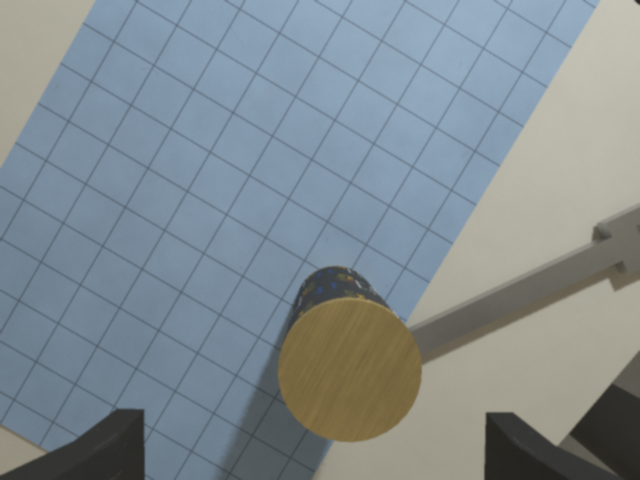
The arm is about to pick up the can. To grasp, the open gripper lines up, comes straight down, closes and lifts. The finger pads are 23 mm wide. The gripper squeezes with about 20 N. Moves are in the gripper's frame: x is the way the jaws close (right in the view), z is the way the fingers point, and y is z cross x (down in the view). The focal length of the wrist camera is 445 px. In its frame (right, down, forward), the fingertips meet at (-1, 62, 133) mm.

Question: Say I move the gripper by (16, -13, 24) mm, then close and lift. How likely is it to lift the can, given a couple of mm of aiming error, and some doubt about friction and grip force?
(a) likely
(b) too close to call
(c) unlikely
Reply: c

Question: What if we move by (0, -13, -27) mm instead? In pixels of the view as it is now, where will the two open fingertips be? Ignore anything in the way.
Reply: (100, 450) and (528, 453)

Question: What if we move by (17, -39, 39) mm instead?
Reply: (227, 297) and (493, 299)

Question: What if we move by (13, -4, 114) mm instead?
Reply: (248, 336) and (431, 338)

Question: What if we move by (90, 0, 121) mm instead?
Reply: (384, 341) and (561, 343)

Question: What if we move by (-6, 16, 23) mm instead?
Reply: (154, 456) and (443, 459)

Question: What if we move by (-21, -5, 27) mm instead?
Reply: (114, 394) and (397, 397)

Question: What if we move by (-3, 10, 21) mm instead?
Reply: (160, 444) and (453, 446)
